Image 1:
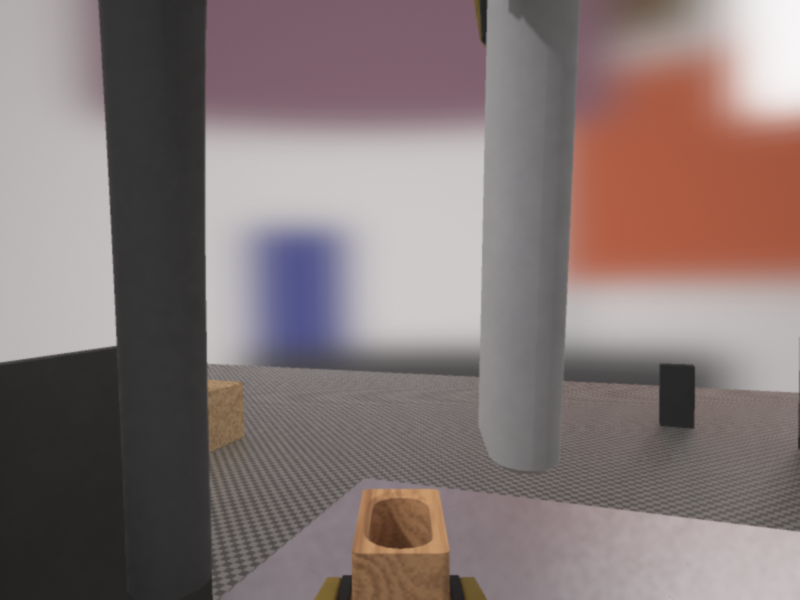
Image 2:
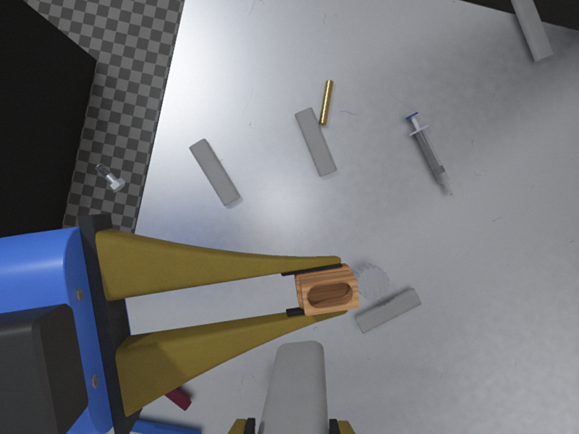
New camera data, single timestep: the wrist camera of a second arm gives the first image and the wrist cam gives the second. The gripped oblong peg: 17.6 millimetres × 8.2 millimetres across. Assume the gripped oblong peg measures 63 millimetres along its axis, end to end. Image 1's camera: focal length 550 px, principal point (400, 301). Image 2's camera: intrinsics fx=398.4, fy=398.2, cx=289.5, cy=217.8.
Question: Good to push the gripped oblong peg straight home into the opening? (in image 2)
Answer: No. Swing the gripped oblong peg's back end 6° right, pivoting on its tip. Move the gripped oblong peg 19 mm right and 11 mm closer to the camera. Then push it straight in.
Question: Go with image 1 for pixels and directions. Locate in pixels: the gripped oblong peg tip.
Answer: (515, 444)
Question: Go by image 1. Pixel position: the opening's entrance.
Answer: (400, 517)
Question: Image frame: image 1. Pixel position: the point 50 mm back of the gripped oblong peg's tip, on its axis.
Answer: (528, 28)
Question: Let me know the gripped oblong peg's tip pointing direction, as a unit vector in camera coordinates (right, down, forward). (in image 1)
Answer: [0.00, 0.99, 0.15]
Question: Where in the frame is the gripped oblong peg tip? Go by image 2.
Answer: (300, 351)
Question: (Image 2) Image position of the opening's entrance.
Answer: (330, 296)
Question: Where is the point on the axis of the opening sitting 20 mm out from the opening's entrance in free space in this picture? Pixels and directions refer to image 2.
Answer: (338, 309)
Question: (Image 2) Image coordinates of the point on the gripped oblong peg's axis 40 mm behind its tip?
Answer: (295, 411)
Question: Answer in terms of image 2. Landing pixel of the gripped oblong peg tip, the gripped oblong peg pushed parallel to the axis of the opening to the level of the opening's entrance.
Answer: (297, 336)
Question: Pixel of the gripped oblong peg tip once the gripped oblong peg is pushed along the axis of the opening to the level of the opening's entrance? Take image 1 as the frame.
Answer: (514, 570)
